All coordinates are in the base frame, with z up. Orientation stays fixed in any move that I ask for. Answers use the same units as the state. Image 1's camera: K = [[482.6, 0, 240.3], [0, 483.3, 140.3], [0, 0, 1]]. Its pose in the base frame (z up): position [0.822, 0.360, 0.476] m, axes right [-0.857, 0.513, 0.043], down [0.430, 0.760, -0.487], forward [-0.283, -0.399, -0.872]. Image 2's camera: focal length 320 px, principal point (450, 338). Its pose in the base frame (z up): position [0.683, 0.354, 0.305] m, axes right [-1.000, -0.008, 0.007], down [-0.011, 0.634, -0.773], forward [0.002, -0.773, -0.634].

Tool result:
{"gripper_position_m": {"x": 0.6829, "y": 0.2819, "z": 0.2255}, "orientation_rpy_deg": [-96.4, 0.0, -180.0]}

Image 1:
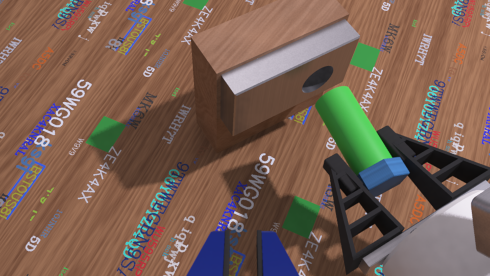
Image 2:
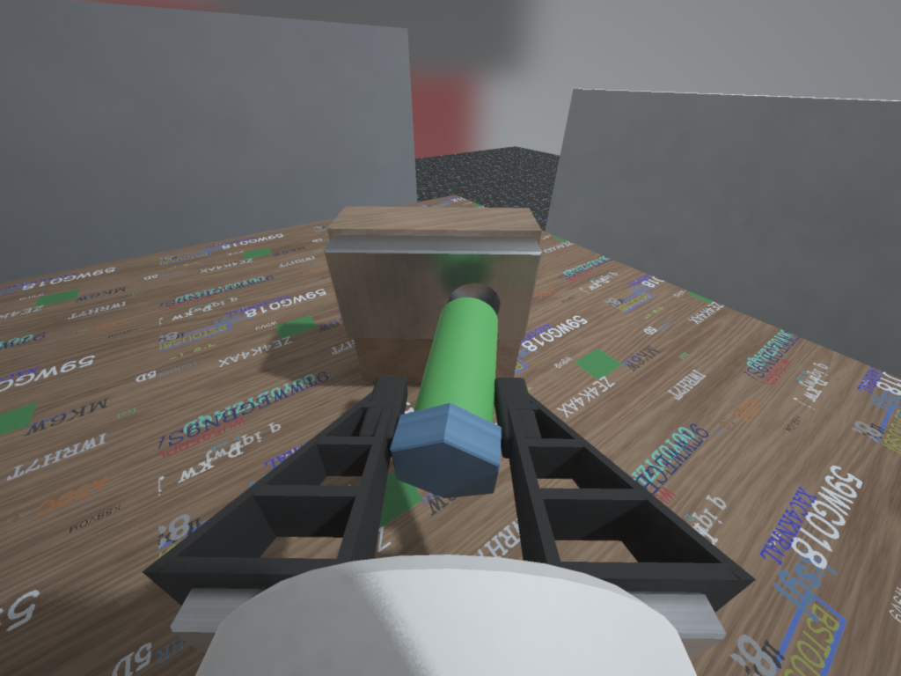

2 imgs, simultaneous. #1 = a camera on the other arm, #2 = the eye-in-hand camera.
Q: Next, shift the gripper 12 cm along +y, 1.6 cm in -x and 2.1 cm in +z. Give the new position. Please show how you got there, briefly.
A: Now at {"x": 0.6829, "y": 0.2819, "z": 0.2255}
Move by {"x": -0.0160, "y": 0.1200, "z": 0.0210}
x: 0.6829 - 0.0160 = 0.6669
y: 0.2819 + 0.1200 = 0.4019
z: 0.2255 + 0.0210 = 0.2465
=> {"x": 0.6669, "y": 0.4019, "z": 0.2465}
